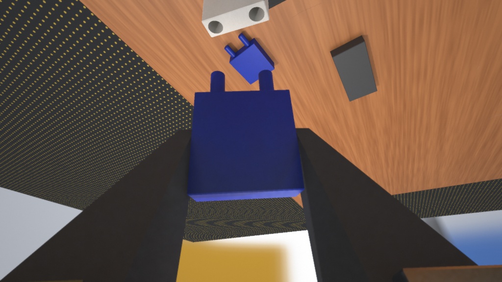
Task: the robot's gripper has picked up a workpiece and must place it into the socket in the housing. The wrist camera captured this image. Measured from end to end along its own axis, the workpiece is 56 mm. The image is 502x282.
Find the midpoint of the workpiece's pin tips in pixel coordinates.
(241, 74)
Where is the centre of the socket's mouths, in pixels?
(235, 21)
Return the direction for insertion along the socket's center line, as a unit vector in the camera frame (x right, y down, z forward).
[-0.02, -0.94, 0.35]
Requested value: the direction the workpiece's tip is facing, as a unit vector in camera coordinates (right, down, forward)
[-0.05, -0.91, 0.42]
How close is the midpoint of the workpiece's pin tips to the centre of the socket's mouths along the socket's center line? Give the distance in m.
0.0294 m
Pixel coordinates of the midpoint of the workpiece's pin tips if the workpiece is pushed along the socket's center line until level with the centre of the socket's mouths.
(241, 27)
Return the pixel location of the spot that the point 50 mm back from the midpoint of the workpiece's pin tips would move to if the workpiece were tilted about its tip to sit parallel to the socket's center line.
(242, 182)
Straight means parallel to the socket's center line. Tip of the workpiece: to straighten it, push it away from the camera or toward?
Toward
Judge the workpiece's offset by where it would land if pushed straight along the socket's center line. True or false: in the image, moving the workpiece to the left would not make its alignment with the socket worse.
True
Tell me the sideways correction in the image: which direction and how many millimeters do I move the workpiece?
Left, 2.9 mm
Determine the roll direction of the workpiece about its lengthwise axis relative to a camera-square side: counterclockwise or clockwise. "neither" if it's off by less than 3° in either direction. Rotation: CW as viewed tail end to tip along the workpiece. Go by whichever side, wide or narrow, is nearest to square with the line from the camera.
neither
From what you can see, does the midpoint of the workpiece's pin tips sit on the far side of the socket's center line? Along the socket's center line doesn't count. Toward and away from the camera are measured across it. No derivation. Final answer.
Yes
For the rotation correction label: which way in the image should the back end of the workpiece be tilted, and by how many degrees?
Left, 2°
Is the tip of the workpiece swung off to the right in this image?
No.
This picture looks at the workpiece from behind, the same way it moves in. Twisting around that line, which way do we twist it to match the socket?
Counterclockwise.
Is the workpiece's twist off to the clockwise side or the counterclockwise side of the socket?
clockwise
